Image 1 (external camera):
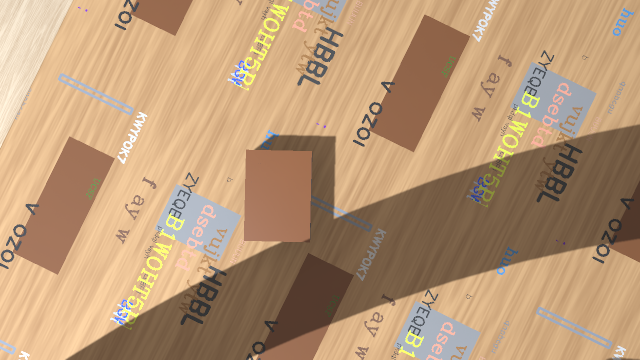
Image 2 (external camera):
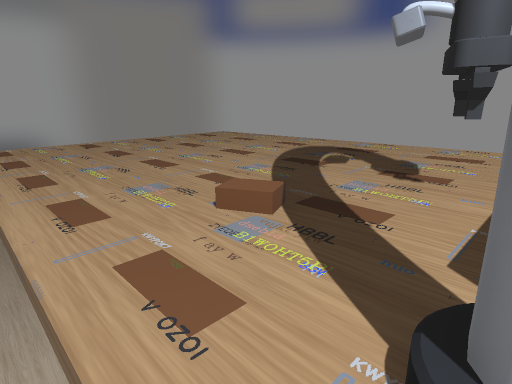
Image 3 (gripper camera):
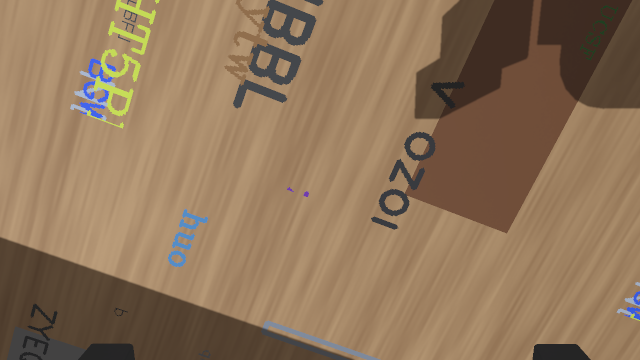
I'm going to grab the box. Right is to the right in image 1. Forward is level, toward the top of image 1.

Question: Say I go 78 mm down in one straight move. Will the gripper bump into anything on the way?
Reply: No.
